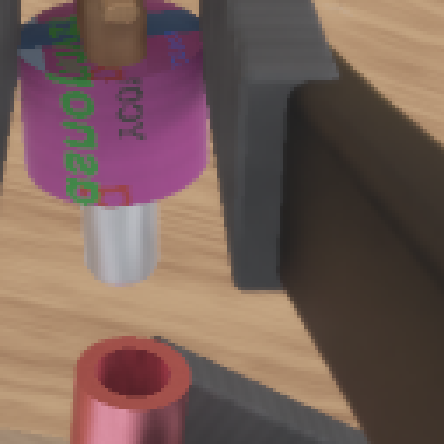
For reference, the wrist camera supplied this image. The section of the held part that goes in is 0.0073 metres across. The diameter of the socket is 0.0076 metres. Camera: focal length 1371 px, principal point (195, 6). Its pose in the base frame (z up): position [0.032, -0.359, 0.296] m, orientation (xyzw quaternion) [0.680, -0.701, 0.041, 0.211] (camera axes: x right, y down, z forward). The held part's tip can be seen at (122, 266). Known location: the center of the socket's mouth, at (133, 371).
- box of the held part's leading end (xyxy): [90, 248, 154, 285]
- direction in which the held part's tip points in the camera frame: [0.02, 0.90, 0.43]
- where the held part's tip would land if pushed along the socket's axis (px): (113, 365)
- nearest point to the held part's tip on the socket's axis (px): (143, 272)
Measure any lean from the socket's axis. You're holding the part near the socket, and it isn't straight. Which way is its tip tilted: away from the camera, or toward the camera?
away
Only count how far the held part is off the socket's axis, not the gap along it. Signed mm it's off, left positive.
2.1 mm
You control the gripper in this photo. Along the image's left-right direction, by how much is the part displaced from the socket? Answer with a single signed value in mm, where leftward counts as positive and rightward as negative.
+2.1 mm
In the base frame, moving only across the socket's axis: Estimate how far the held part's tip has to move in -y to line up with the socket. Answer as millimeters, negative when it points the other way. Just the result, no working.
1.7
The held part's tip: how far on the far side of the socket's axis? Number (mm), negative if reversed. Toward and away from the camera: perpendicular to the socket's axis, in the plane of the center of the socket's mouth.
0.7
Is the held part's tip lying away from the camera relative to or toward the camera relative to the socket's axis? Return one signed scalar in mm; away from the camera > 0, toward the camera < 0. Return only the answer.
0.7
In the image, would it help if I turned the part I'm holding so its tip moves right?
No
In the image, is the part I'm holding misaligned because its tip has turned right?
Yes
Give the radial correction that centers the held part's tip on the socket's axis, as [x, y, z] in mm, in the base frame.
[-0.3, -1.7, 1.3]
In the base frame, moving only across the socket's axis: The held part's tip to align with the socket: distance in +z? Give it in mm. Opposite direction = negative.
1.3
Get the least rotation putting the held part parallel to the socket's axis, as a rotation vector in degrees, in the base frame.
[1, 0, -7]
